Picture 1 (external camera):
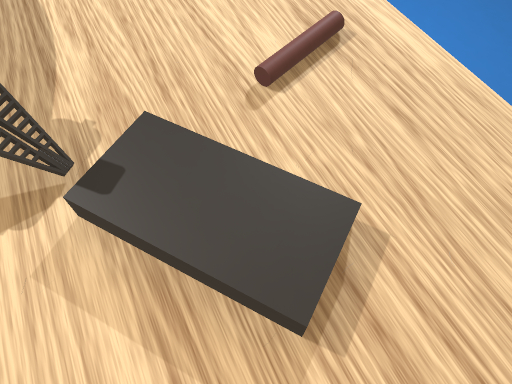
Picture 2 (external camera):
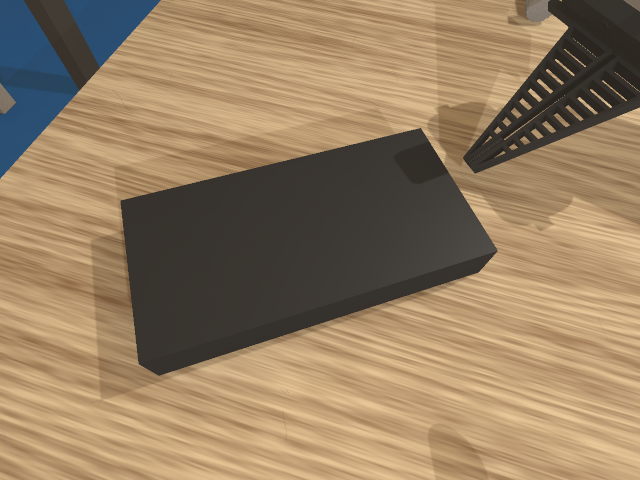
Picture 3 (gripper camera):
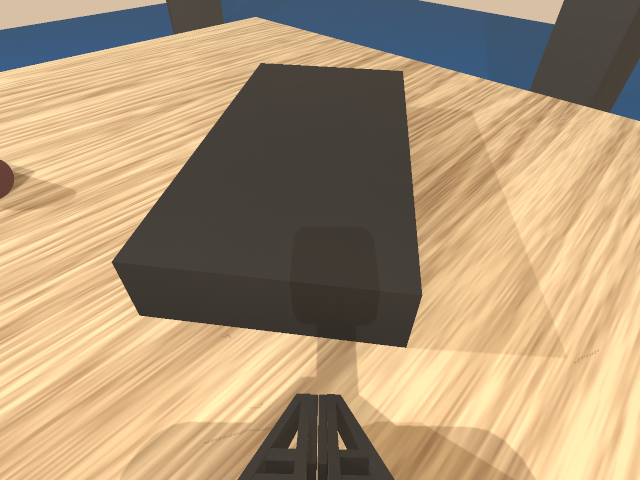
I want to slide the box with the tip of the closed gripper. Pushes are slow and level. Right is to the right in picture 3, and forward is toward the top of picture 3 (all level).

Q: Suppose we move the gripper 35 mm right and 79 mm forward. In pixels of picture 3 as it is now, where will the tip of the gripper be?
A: [393, 237]

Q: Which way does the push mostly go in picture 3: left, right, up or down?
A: up

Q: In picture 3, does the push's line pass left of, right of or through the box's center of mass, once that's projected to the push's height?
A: Right of it

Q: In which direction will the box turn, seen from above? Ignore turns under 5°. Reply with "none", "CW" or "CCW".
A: CCW
